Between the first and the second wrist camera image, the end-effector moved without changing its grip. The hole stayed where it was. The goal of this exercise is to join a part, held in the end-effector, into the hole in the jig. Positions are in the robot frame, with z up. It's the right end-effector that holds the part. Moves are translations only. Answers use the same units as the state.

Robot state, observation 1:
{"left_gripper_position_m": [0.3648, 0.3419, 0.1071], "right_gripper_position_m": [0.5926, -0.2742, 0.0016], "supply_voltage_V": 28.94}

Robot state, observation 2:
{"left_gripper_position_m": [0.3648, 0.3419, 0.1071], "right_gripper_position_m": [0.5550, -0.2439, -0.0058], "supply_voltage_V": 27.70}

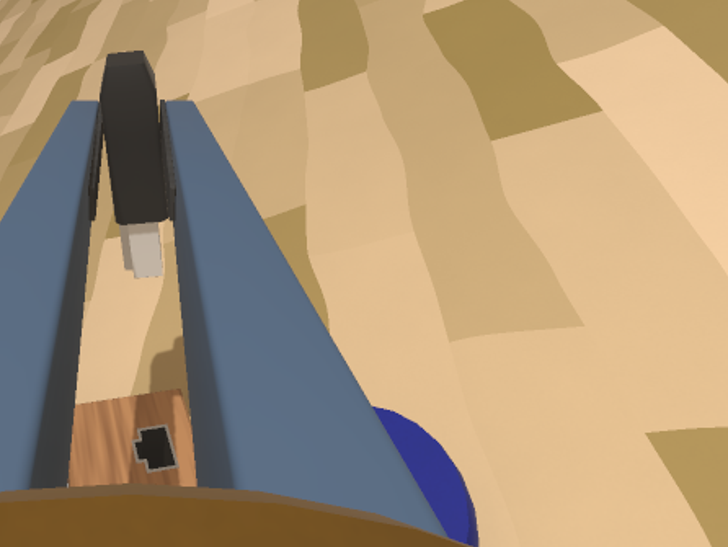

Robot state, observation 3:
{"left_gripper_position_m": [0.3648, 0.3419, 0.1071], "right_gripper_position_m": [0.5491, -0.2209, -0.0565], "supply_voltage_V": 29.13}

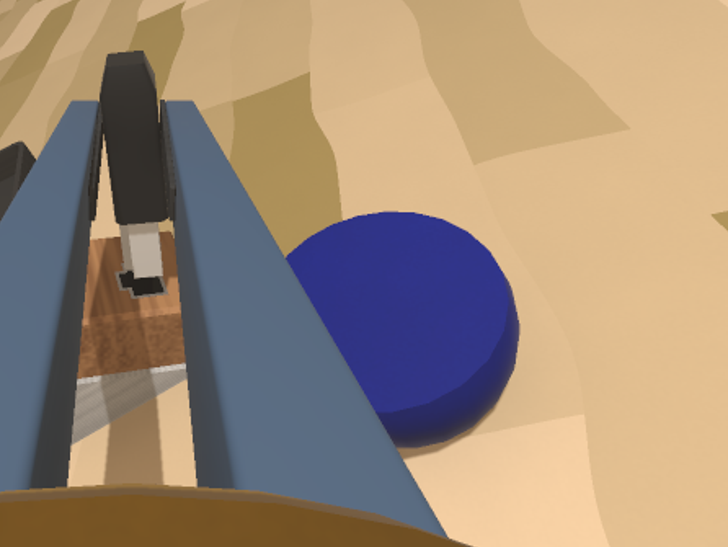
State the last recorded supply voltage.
29.13 V
